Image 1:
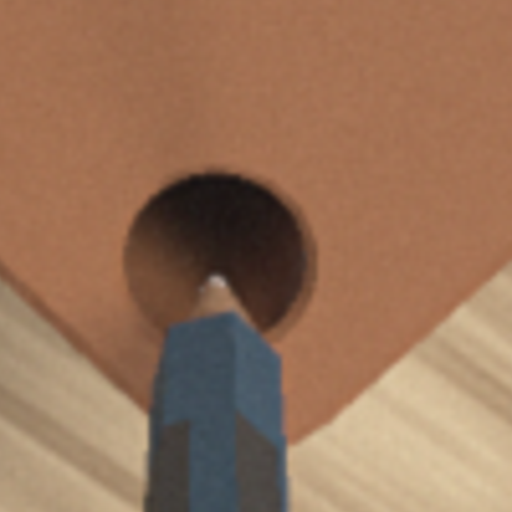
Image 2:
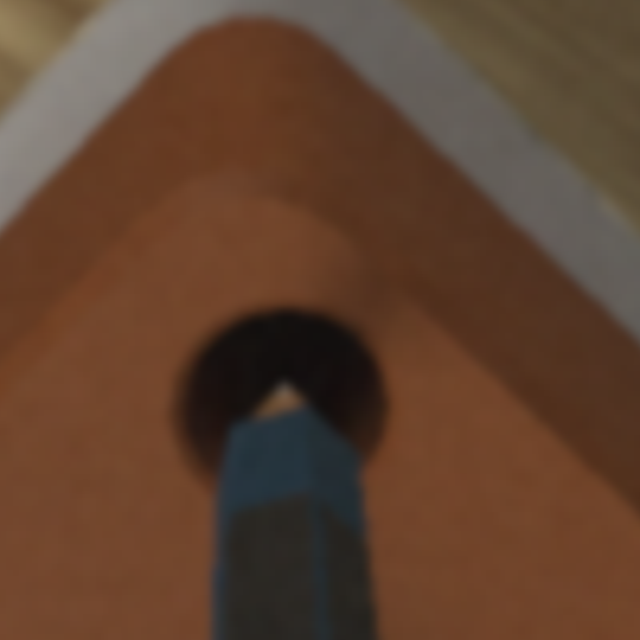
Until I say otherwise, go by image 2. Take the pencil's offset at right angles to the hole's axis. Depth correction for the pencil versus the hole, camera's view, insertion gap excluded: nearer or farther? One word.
farther
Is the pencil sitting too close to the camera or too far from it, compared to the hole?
Too close
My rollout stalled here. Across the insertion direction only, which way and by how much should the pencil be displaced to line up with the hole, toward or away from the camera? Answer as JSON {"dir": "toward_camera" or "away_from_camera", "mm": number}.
{"dir": "away_from_camera", "mm": 1.2}
